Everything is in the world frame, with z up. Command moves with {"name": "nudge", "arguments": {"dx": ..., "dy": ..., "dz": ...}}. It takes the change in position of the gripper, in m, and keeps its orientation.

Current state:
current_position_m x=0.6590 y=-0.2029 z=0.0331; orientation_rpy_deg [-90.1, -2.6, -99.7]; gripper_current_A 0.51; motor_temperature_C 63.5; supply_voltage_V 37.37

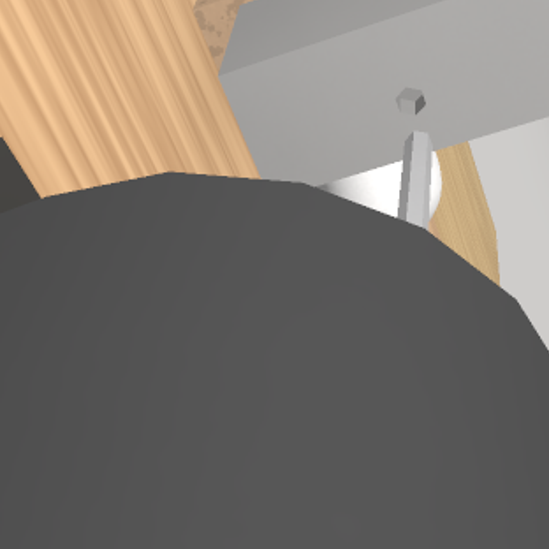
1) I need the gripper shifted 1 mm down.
{"name": "nudge", "arguments": {"dx": 0.0000, "dy": 0.0000, "dz": -0.0010}}
